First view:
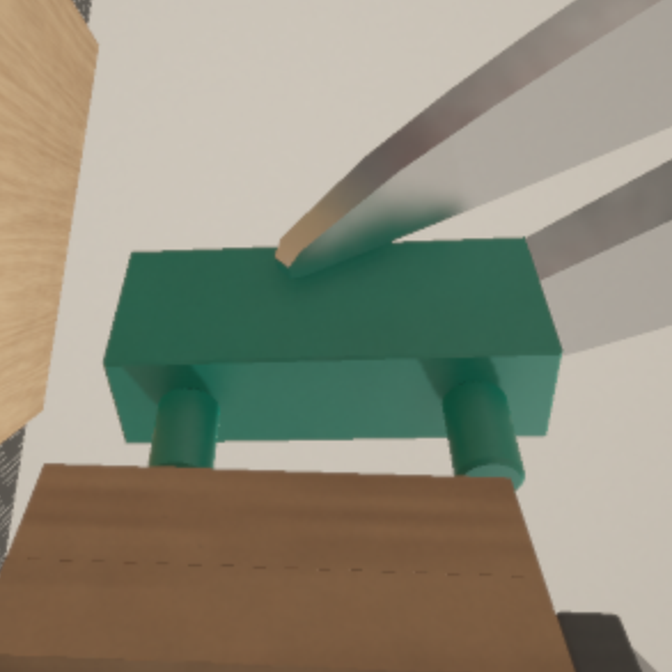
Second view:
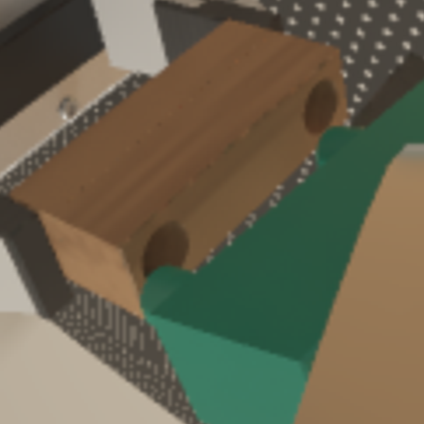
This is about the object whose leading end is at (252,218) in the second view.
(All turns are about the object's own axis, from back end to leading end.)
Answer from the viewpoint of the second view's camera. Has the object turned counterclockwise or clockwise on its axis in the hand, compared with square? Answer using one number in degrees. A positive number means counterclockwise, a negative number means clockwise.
6
